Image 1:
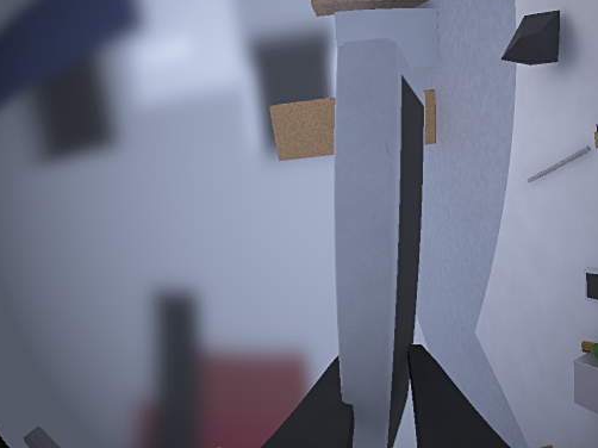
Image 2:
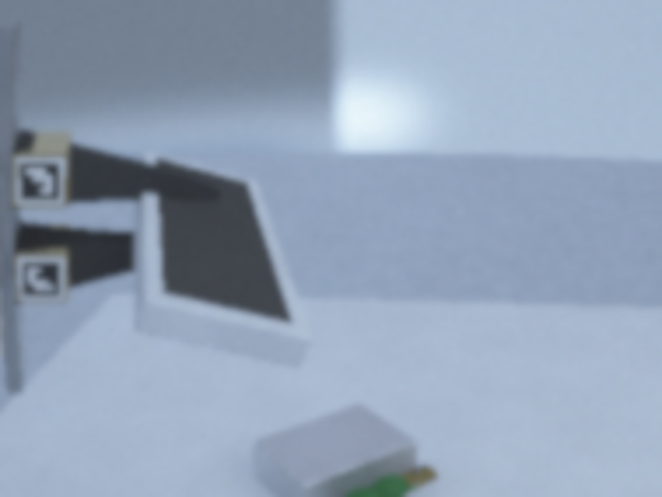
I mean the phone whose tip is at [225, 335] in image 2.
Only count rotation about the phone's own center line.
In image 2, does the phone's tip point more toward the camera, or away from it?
Toward
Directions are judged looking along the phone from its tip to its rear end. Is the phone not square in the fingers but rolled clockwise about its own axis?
Yes
